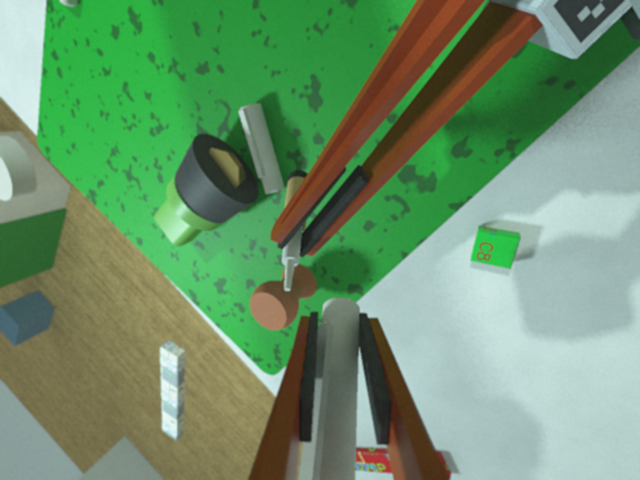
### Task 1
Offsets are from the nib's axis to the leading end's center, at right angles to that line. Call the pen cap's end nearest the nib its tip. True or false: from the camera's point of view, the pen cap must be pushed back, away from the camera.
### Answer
True
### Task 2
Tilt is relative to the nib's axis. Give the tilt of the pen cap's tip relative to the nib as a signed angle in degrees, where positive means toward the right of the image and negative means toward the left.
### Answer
+5°
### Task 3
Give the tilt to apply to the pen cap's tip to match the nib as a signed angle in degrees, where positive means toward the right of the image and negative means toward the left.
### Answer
-5°
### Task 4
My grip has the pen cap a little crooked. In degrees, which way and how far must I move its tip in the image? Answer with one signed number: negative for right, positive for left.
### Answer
5°
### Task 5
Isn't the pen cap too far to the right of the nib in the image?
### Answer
Yes
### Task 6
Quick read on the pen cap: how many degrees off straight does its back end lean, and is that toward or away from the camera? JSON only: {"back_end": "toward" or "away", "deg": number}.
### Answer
{"back_end": "toward", "deg": 5}
